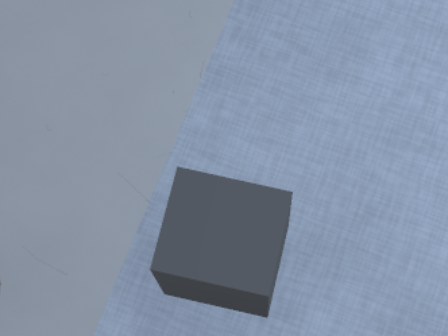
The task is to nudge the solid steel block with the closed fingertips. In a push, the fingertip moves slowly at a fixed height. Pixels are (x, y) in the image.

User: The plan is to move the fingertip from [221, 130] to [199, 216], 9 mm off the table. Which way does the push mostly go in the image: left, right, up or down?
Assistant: down

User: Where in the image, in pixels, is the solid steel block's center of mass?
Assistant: [224, 246]

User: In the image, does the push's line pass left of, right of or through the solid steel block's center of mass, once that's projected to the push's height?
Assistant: Left of it

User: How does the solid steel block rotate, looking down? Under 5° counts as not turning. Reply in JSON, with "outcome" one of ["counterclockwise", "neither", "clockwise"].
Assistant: {"outcome": "counterclockwise"}
